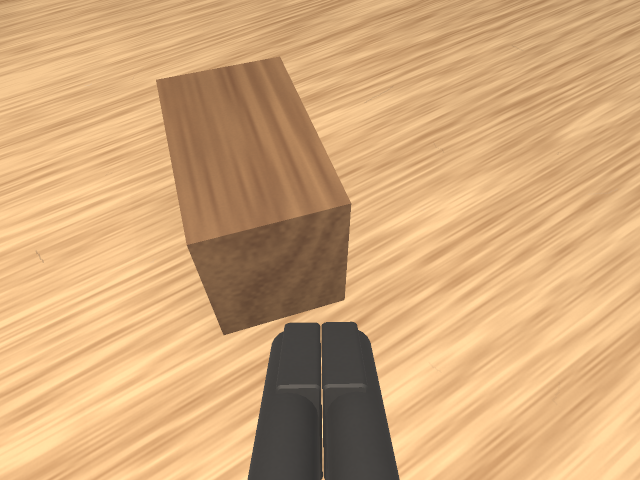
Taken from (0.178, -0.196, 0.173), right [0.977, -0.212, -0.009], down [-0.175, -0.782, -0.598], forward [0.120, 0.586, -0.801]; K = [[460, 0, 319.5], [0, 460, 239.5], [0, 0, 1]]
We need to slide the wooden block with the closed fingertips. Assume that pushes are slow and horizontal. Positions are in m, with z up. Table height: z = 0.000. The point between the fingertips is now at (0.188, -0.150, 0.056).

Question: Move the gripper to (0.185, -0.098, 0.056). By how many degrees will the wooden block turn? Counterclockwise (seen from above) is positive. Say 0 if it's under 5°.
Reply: 0

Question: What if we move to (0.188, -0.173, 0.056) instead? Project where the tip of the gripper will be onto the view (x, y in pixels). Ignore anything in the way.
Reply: (341, 452)

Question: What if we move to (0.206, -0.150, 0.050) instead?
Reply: (386, 359)

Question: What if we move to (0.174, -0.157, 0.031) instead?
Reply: (283, 427)
